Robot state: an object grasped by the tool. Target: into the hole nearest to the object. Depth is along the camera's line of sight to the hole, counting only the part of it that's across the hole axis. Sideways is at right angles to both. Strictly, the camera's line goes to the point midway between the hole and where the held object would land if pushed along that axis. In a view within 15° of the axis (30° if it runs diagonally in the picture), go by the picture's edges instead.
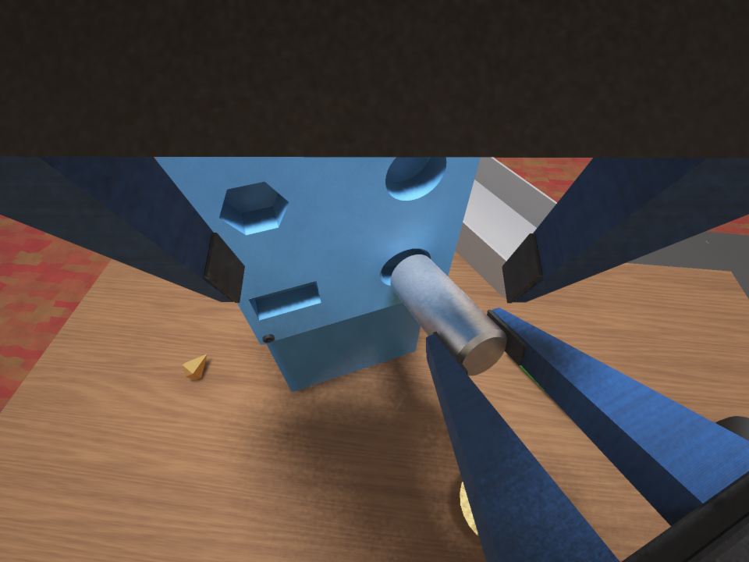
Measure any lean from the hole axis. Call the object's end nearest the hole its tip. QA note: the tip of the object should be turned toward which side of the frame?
Right

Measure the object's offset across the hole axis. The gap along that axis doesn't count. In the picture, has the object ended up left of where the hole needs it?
No

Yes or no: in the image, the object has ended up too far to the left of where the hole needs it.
No

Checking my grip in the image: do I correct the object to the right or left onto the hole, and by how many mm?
Left, 0.8 mm

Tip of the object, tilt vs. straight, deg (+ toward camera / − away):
-12°

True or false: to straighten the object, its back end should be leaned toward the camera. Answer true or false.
false
